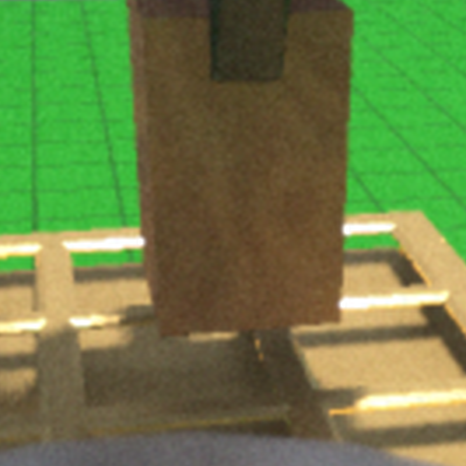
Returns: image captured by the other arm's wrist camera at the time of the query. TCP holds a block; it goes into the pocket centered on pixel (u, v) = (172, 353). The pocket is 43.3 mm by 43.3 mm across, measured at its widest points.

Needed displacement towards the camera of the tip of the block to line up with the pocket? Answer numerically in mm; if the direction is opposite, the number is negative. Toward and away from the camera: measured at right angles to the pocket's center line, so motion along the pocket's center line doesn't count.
+11.0

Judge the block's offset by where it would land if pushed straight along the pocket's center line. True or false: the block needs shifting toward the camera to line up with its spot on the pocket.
True

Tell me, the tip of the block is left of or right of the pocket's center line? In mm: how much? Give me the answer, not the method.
Right, 16.0 mm

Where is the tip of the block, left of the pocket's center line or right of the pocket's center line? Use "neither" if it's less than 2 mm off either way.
Right

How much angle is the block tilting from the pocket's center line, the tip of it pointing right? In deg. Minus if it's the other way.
0

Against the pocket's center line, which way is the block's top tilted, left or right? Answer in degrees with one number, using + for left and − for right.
0

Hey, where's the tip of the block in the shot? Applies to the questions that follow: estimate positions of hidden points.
[236, 293]

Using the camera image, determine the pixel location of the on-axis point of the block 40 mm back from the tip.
[234, 129]

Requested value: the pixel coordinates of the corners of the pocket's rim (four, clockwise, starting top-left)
[77, 322], [246, 310], [277, 388], [86, 403]

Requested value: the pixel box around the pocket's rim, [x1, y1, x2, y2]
[77, 310, 277, 403]

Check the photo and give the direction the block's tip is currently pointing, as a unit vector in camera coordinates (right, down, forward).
[0.00, 0.83, 0.55]

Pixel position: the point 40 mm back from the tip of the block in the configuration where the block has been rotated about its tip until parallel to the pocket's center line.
[235, 128]

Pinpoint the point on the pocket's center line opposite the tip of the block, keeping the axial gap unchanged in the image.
[170, 313]

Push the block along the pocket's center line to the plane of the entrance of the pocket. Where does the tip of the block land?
[237, 332]

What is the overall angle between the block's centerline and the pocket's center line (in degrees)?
1°
